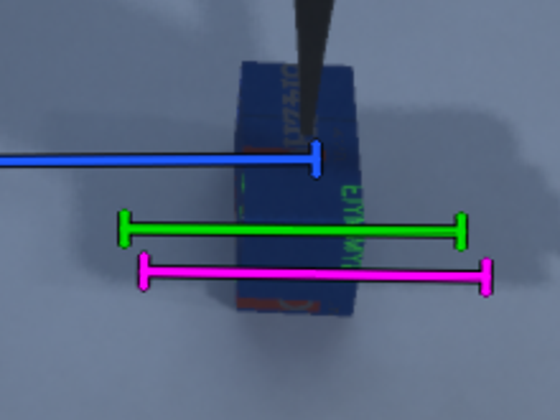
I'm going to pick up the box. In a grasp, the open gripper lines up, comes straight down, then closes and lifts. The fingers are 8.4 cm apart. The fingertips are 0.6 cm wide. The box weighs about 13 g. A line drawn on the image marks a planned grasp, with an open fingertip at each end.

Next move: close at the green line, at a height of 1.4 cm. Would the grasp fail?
No
